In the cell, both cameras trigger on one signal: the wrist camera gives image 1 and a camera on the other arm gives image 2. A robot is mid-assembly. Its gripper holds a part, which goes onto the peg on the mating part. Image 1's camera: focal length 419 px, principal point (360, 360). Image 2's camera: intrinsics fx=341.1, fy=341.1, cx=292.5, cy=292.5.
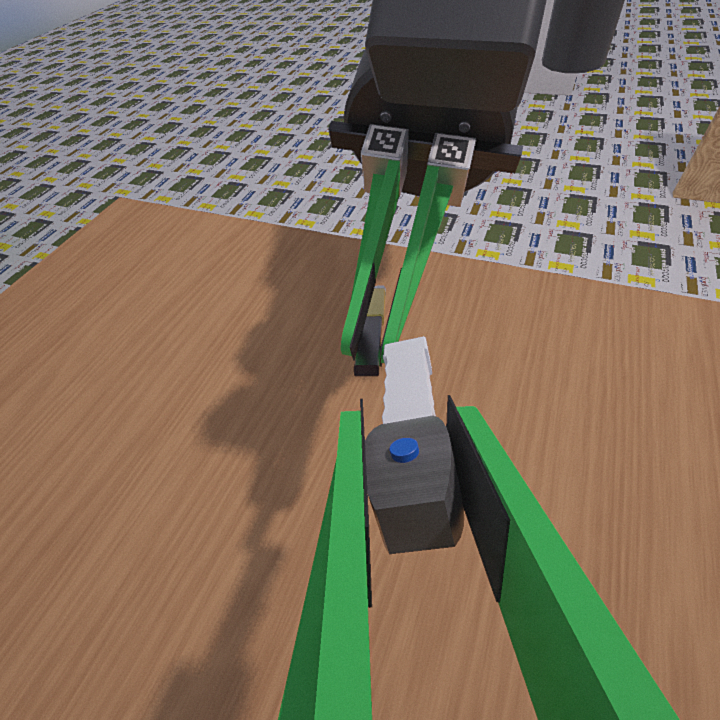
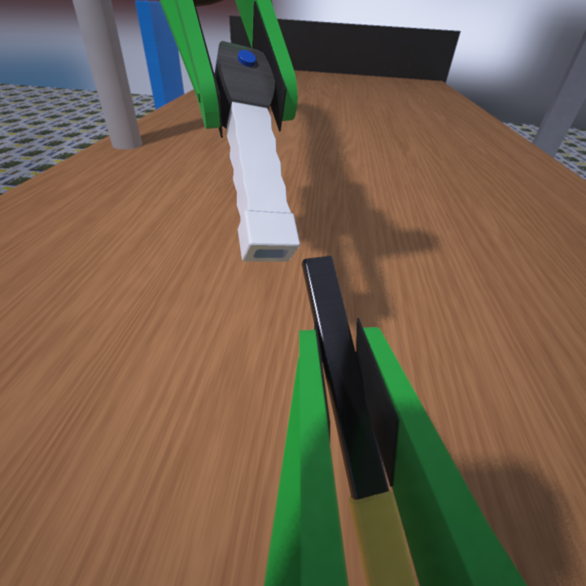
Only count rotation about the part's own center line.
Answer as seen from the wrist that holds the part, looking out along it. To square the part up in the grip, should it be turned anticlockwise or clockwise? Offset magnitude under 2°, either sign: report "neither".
clockwise
